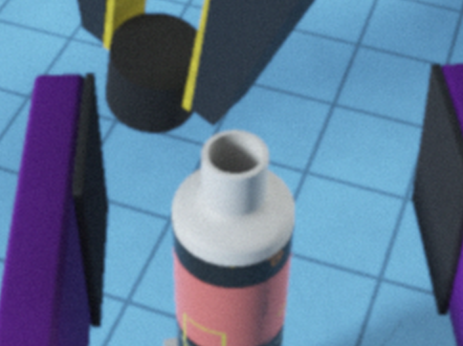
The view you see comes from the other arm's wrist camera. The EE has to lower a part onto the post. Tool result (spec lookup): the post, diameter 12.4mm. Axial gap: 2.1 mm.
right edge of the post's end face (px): [268, 152]
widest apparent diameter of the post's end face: 67 px
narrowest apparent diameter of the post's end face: 49 px
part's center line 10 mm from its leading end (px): [156, 64]
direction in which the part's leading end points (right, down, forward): [-0.12, 0.58, 0.81]
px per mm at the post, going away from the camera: 4.0
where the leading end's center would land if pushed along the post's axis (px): [151, 103]
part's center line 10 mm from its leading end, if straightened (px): [149, 56]
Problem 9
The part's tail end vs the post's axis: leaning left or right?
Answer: right
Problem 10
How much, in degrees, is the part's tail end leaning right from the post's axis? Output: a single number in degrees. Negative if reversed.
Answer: +7.5
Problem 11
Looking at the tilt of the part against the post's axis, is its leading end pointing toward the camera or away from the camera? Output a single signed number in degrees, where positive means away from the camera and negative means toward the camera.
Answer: +11.0
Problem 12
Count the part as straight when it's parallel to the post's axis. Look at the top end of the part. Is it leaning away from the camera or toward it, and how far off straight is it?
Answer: Toward the camera, 11.0 degrees
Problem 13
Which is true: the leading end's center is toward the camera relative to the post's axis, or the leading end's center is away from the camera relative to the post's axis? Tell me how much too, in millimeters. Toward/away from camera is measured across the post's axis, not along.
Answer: 13.5 mm away
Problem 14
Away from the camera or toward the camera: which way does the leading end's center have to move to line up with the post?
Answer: toward
